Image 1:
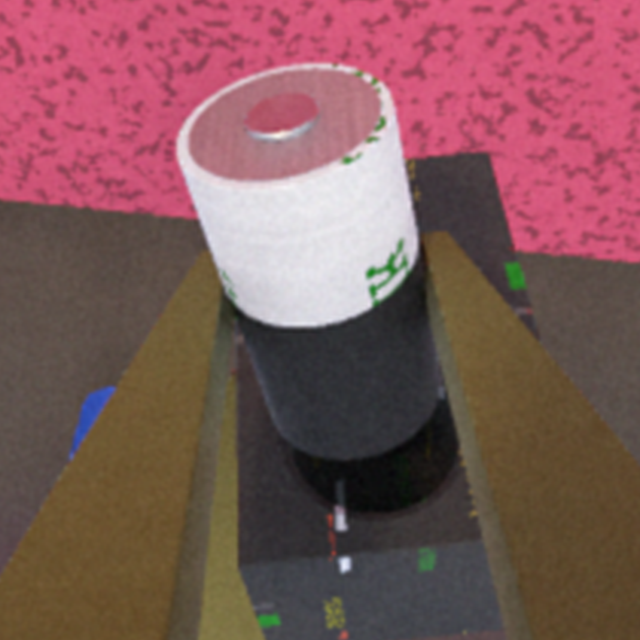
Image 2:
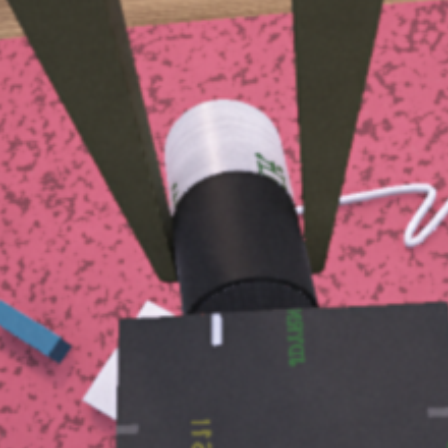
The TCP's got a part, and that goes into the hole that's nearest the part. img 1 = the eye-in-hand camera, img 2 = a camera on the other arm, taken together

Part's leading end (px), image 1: (354, 386)
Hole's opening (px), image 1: (374, 425)
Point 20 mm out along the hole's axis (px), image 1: (372, 373)
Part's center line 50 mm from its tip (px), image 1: (298, 178)
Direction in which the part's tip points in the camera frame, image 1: [0.19, 0.78, 0.59]
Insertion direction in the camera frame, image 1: [0.05, 0.66, 0.75]
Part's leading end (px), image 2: (253, 326)
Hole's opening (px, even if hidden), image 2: (267, 358)
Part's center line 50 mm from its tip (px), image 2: (228, 181)
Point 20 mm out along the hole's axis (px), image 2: (264, 280)
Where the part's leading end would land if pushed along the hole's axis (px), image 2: (255, 364)
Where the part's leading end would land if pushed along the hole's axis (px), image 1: (356, 411)
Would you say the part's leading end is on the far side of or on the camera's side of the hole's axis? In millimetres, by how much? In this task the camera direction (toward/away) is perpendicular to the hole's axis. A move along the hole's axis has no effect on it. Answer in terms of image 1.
Far side, 3.1 mm
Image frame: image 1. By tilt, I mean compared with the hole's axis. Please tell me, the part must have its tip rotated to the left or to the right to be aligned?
To the left.
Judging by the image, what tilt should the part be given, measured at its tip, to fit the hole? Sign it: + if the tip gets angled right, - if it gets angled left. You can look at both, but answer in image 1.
-7.7°
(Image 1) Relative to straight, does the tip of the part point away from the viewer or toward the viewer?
toward
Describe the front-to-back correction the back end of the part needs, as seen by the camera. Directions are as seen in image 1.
Leaning toward the camera
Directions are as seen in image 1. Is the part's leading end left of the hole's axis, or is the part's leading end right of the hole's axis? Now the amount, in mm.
Left, 3.3 mm
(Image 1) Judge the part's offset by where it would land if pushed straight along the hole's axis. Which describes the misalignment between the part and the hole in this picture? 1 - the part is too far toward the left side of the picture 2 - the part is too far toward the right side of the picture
1
